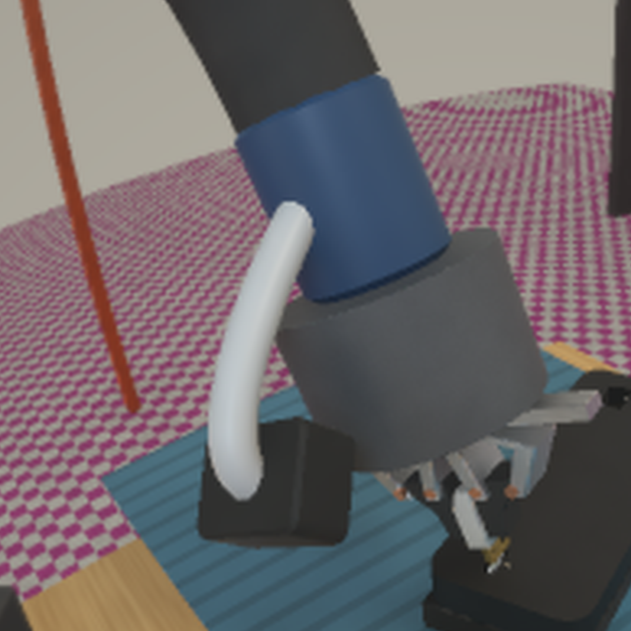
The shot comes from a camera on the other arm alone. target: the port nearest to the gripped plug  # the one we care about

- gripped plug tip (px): (497, 553)
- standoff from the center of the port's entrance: 3 mm
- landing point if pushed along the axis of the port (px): (497, 560)
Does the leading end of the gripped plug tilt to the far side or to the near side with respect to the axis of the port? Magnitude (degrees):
Hard to tell from this view: somewhere between 26 deg to the near side and 3 deg to the far side. A closer look or another angle would help.
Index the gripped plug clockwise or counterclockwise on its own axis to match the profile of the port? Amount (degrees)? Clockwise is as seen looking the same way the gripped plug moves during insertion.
Unclear from this view: probably between 9 deg clockwise and 22 deg counterclockwise. A closer look or another angle would help.
